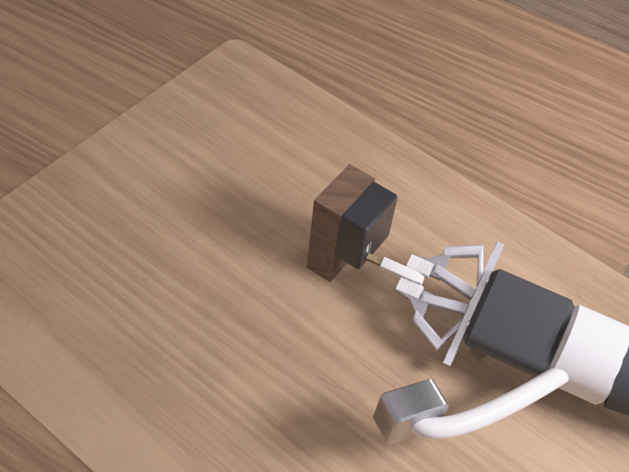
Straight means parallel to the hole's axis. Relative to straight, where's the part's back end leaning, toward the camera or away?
It's leaning away from the camera.
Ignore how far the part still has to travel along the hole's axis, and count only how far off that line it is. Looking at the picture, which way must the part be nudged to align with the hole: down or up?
Up
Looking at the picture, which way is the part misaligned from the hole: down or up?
Down
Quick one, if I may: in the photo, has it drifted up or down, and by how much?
Down, 5 mm
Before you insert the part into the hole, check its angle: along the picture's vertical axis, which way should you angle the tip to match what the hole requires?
Up
